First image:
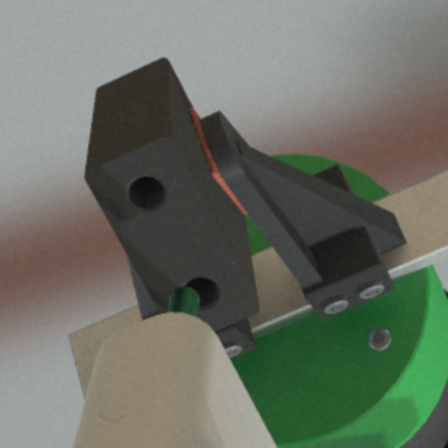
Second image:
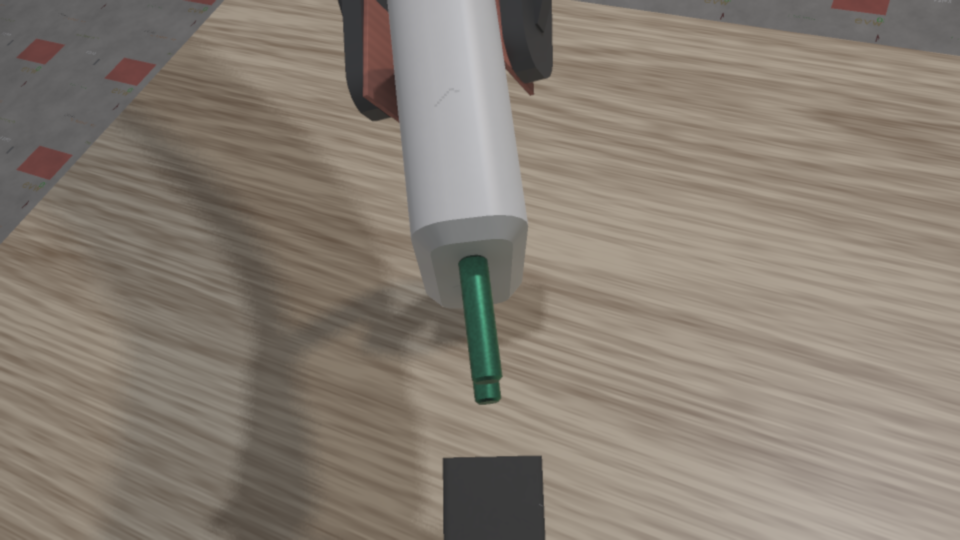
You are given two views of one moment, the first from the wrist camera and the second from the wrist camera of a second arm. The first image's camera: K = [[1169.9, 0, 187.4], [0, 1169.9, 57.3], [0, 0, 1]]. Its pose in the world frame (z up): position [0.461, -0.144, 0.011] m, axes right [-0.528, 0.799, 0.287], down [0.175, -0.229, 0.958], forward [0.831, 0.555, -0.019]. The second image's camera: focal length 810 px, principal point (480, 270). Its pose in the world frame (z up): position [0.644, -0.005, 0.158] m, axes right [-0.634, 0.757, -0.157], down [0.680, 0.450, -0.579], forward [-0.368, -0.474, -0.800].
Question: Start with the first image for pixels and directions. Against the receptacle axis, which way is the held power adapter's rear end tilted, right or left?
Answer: left

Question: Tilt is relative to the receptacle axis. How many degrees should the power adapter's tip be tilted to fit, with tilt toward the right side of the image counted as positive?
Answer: -6°

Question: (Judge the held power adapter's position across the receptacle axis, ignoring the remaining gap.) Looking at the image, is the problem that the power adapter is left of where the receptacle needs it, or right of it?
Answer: It's right of it.

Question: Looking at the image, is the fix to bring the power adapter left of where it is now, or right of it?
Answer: The fix is to bring it left.

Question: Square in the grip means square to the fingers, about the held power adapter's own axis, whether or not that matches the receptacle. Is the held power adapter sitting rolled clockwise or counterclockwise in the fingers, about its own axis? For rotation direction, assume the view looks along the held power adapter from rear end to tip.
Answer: counterclockwise

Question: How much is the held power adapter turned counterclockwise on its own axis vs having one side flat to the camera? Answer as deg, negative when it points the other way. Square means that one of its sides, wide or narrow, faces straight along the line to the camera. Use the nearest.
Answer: 30

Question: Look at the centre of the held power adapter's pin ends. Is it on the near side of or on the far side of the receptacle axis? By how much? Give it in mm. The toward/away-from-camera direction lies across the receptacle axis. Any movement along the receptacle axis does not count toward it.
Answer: 13 mm to the far side
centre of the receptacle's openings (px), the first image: (173, 244)
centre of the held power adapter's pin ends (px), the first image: (212, 349)
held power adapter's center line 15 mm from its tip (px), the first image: (206, 411)
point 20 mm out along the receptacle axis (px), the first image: (175, 314)
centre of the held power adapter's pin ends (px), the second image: (488, 393)
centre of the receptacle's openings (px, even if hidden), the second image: (492, 461)
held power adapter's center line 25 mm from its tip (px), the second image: (469, 238)
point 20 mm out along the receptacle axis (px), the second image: (489, 341)
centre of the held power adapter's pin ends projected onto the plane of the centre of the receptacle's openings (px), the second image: (489, 457)
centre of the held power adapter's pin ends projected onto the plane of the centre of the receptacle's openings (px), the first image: (209, 315)

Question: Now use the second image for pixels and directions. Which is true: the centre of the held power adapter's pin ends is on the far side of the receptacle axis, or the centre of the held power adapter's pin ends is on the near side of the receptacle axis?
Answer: near side

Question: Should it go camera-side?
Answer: No.

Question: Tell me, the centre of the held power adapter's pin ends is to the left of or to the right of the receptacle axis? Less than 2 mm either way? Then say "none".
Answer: none
